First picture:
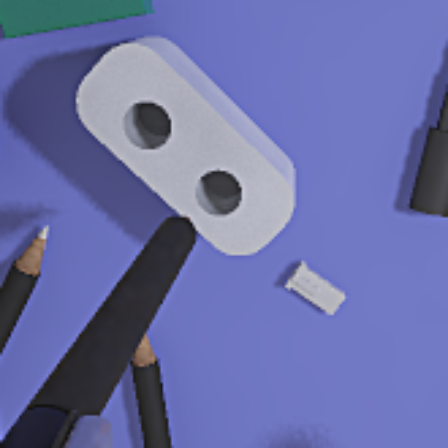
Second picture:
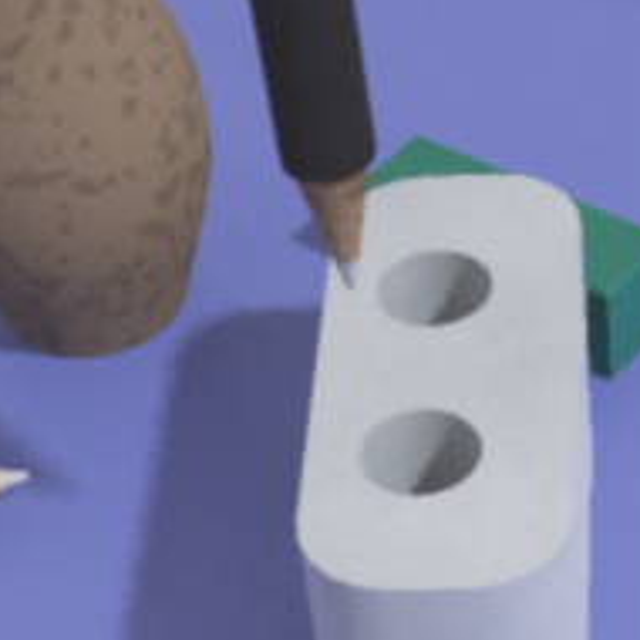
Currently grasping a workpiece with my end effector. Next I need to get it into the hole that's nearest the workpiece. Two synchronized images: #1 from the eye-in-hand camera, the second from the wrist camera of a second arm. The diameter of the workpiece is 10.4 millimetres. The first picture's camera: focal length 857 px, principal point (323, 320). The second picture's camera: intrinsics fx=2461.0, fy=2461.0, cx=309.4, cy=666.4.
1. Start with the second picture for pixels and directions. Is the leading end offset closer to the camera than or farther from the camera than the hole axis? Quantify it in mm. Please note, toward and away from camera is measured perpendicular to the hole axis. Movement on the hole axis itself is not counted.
4.2 mm farther
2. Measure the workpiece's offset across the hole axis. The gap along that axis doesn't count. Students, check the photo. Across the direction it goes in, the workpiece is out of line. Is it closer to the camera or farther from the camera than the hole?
Farther
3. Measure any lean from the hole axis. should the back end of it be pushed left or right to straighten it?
right
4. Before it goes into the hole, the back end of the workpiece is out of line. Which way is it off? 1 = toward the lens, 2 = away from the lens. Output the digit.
2
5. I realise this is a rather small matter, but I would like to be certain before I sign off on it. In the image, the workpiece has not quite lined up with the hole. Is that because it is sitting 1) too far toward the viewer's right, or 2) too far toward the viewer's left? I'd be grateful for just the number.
2
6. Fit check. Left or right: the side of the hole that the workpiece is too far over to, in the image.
Left
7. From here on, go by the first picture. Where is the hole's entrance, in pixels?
(218, 193)
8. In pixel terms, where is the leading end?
(188, 217)
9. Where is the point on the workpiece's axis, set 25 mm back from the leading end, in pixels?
(172, 242)
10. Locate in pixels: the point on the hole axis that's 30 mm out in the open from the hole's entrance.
(208, 218)
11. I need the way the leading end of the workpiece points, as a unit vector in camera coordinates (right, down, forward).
[0.02, -0.37, 0.93]
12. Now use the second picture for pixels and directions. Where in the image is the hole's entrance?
(420, 451)
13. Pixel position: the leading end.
(351, 287)
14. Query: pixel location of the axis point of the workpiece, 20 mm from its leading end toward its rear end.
(325, 136)
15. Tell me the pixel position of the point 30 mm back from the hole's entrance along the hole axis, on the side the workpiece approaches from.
(396, 248)
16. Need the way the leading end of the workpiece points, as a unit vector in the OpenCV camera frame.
[0.15, 0.68, 0.72]
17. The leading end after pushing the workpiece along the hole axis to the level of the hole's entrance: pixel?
(371, 433)
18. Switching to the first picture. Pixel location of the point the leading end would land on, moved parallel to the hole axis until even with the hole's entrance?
(197, 199)
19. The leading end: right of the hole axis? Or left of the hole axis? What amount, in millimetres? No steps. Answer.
6.6 mm left
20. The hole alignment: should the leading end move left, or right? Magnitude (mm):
6.6 mm right
